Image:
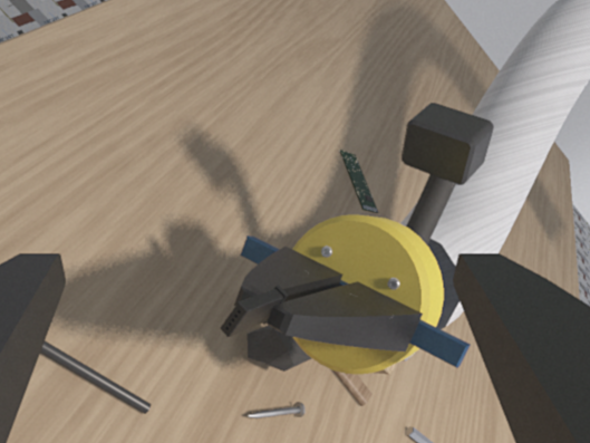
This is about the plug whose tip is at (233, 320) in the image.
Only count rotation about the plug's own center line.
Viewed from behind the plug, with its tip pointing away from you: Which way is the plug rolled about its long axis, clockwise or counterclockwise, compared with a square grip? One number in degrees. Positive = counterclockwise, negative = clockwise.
19.4
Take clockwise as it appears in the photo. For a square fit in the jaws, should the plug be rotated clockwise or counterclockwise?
counterclockwise
